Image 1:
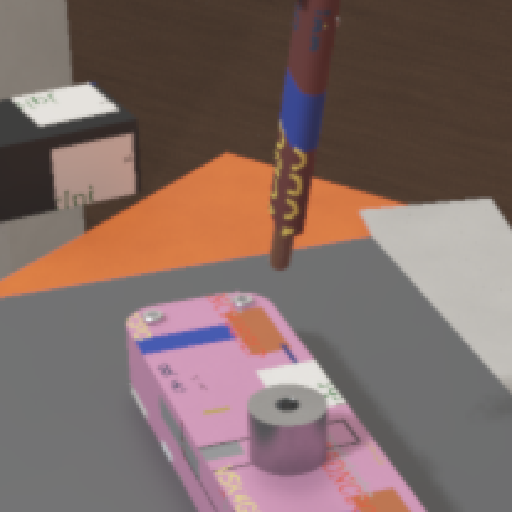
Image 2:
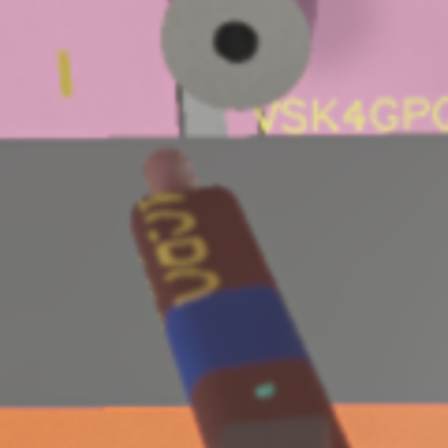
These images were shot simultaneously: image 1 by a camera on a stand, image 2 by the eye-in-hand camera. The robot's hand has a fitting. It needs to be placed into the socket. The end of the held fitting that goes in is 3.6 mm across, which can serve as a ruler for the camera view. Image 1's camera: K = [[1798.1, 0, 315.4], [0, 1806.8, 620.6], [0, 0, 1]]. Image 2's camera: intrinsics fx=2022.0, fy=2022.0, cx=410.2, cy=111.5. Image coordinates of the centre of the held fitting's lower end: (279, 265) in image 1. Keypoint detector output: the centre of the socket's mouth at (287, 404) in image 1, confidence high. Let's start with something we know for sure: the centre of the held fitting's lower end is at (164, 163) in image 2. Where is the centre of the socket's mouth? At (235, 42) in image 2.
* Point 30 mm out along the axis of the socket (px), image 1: (286, 237)
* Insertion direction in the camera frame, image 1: [0.00, 0.79, 0.61]
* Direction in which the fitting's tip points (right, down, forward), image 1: [-0.13, 0.60, 0.79]
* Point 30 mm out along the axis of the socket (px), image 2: (198, 200)
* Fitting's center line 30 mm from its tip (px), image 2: (237, 348)
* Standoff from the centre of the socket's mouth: 0.0236 m
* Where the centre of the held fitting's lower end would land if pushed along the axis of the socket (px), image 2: (197, 44)
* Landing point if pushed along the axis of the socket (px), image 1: (280, 394)

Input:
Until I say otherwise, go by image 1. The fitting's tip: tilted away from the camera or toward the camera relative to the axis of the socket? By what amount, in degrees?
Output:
Away, 15 deg

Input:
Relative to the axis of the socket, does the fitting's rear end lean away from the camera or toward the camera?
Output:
Toward

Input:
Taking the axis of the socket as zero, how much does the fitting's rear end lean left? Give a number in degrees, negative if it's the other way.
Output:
-7

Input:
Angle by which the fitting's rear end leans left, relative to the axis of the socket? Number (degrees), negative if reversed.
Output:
-7

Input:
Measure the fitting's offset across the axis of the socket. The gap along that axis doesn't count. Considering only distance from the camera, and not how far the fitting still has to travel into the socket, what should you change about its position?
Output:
Move it closer to the camera

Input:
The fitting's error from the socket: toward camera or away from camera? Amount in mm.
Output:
Away from camera, 3.1 mm.

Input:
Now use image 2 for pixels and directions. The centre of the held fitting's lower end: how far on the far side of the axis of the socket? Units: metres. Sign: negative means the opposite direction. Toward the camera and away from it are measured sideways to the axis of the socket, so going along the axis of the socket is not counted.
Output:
0.0011

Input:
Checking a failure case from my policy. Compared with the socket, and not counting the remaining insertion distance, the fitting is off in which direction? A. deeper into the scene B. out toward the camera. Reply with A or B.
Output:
A
